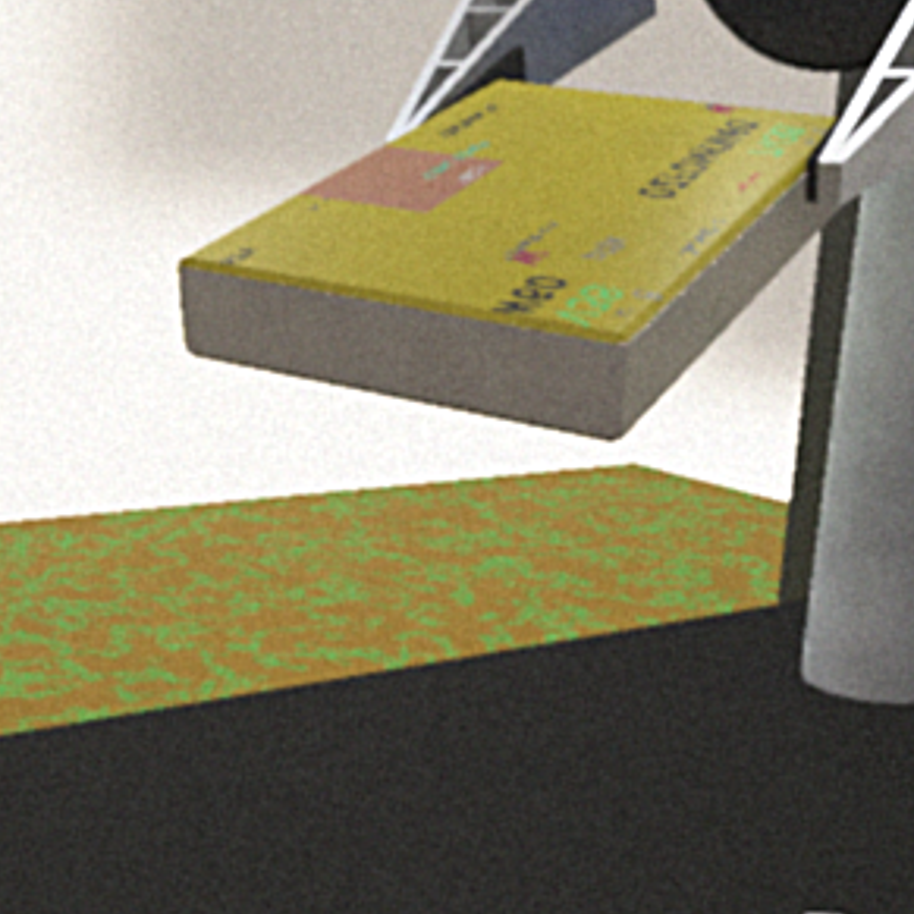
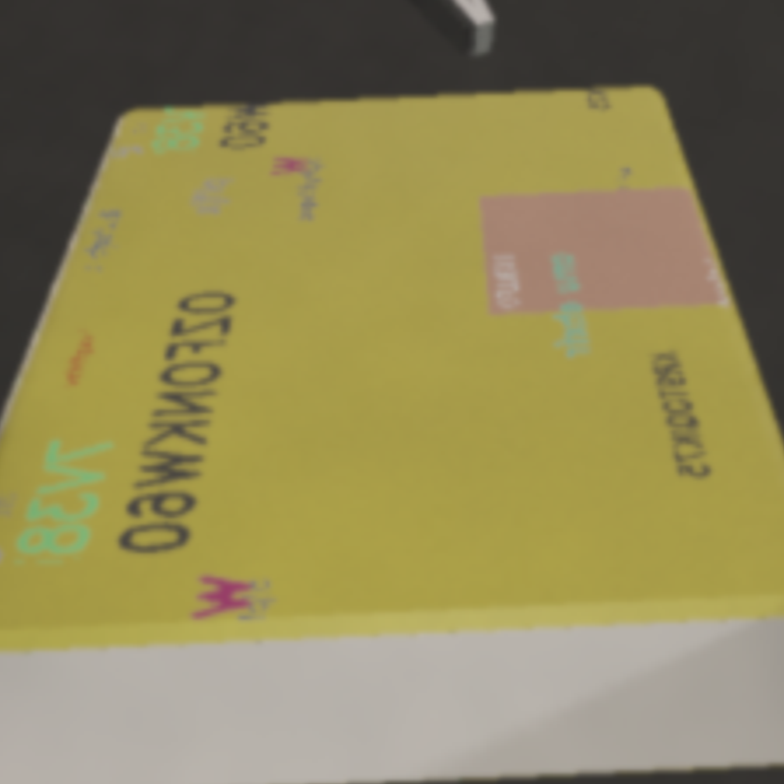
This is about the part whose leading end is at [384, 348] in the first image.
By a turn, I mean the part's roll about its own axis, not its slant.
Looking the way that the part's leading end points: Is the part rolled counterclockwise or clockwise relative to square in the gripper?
counterclockwise
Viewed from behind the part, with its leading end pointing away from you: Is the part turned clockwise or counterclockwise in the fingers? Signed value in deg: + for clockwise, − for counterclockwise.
-4
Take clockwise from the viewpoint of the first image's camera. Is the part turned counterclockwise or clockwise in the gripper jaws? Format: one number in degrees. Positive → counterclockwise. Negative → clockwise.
-4
